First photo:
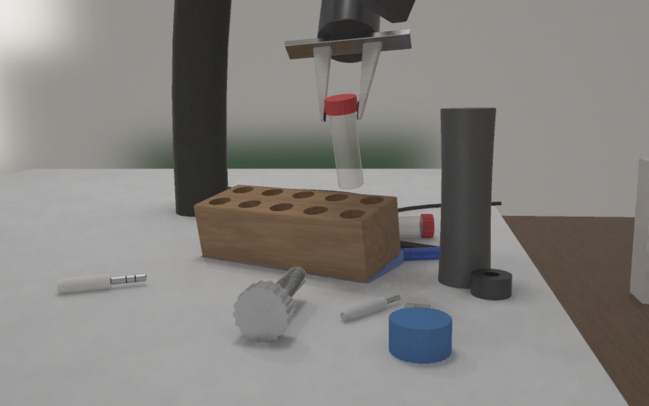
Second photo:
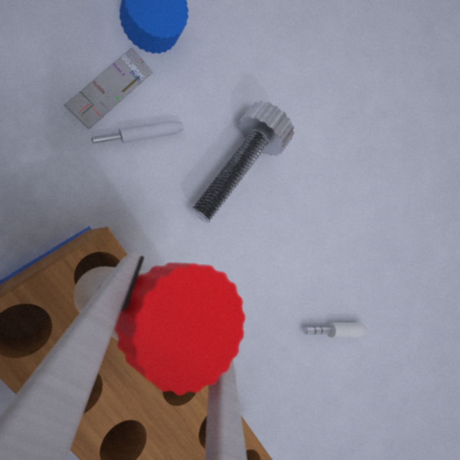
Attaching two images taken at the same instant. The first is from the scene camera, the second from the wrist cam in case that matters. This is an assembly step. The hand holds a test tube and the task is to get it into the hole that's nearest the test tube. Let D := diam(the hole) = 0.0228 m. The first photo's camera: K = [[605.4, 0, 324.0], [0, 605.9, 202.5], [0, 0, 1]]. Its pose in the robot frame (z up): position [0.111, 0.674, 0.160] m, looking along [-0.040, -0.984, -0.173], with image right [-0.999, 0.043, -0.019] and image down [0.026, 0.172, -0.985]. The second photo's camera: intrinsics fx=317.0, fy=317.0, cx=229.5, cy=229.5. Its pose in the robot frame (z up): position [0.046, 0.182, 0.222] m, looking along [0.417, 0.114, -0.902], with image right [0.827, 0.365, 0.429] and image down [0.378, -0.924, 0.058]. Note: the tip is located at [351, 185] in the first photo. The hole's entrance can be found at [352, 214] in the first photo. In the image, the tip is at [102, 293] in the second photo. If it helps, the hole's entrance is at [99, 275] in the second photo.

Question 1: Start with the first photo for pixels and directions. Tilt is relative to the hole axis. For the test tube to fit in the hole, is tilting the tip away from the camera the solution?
No
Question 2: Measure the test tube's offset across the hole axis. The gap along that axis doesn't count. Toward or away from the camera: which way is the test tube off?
Away from the camera
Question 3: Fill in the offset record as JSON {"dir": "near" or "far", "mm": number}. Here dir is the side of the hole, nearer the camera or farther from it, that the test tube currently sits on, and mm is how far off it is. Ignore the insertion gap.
{"dir": "far", "mm": 6}
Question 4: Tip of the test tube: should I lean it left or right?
Left.
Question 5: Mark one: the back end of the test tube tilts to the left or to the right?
left
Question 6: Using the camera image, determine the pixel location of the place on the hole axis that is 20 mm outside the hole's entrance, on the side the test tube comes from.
[350, 192]
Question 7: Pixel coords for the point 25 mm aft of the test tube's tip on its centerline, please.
[347, 157]
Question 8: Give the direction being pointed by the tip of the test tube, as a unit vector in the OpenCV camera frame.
[0.13, 0.93, 0.35]
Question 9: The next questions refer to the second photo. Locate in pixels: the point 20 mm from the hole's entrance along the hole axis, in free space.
[109, 279]
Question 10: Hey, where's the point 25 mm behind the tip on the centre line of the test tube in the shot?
[120, 299]
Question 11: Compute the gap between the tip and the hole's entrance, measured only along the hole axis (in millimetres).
24 mm
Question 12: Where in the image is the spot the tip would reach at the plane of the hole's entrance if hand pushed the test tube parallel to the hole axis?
[91, 286]
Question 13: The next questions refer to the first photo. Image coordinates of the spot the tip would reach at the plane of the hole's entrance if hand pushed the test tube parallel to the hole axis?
[353, 211]
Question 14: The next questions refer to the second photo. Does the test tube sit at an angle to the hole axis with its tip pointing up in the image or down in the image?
Down
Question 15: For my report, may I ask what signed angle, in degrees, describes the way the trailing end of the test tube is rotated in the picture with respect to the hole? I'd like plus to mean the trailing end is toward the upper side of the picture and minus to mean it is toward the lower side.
+2°
